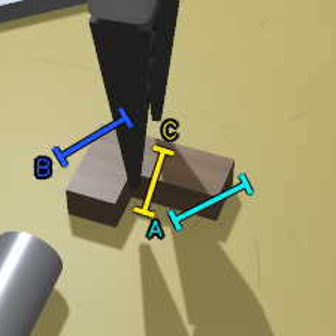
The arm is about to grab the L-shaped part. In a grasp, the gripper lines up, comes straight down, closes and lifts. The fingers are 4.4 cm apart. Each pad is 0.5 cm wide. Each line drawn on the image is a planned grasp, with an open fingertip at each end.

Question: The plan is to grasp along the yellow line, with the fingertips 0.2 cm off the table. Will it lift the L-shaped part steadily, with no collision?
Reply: Yes
